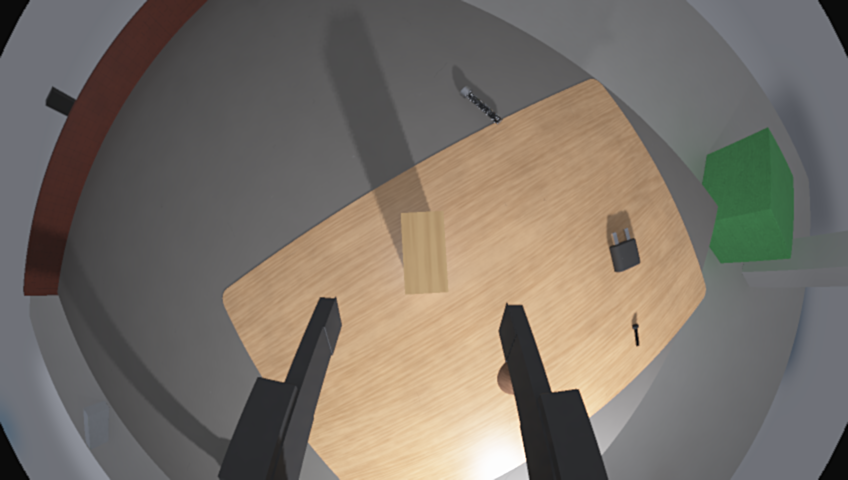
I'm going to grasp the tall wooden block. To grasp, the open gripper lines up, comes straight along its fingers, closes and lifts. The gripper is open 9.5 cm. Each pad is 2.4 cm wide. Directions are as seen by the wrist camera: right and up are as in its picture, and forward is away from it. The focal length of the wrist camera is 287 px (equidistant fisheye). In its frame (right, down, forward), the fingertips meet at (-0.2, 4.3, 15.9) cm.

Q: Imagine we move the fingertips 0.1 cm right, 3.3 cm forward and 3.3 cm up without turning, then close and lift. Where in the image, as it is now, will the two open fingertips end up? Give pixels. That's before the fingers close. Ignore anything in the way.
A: (352, 253) and (491, 258)

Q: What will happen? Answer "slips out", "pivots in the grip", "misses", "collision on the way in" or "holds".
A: misses

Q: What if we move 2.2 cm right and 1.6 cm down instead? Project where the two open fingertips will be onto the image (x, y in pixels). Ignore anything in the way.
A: (377, 338) and (535, 339)

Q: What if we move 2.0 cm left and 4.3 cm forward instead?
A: (330, 296) and (460, 302)

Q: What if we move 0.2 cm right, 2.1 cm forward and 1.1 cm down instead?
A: (351, 320) and (495, 325)

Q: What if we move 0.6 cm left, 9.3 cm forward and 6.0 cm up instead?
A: (361, 219) and (468, 222)

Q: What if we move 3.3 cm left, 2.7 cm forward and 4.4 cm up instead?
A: (304, 237) and (443, 242)

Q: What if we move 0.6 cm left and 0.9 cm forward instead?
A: (335, 307) and (489, 313)

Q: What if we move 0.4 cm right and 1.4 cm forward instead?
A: (351, 306) and (501, 311)

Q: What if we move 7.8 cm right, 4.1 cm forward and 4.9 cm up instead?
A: (464, 229) and (582, 234)
